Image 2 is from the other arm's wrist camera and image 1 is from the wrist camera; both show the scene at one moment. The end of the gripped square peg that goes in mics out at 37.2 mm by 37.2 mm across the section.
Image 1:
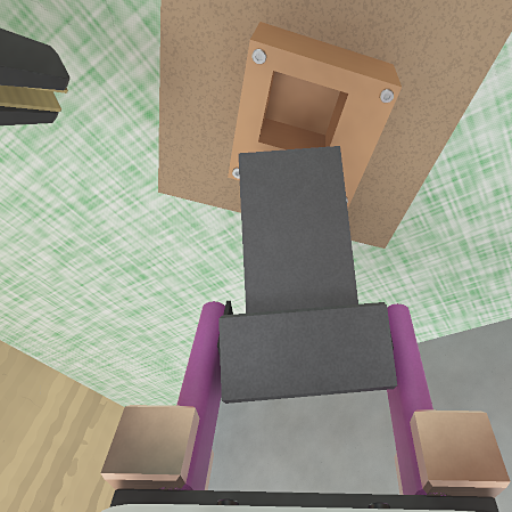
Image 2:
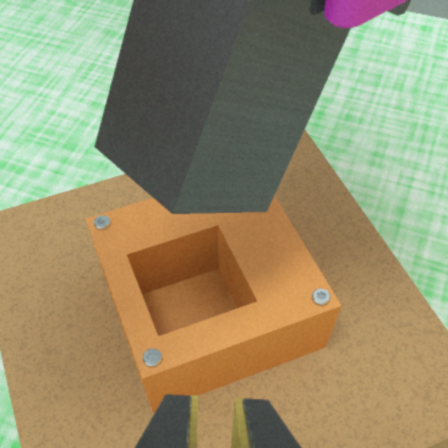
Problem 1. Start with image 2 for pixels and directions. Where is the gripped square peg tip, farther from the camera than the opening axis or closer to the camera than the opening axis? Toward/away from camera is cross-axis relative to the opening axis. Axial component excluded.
closer
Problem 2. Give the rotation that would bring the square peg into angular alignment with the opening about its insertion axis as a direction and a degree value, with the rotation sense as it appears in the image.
clockwise 15 deg
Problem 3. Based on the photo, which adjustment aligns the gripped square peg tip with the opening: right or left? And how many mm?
0 mm
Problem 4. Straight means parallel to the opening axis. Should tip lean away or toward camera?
away
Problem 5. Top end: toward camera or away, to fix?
toward
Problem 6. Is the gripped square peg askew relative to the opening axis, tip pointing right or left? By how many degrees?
23 degrees left
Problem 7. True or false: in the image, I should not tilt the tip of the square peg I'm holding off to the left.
True
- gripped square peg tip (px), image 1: (290, 172)
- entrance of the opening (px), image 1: (301, 119)
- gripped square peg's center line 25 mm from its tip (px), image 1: (295, 230)
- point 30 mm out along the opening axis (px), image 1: (297, 147)
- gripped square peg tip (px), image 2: (182, 180)
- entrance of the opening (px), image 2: (190, 277)
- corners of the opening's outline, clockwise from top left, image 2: (126, 254), (218, 225), (257, 301), (158, 336)
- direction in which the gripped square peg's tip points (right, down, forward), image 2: [-0.35, 0.80, 0.48]
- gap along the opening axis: 53 mm
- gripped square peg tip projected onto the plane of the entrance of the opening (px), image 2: (190, 281)
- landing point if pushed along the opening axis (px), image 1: (298, 117)
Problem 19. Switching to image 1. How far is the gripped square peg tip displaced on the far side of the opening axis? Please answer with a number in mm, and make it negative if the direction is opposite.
-1
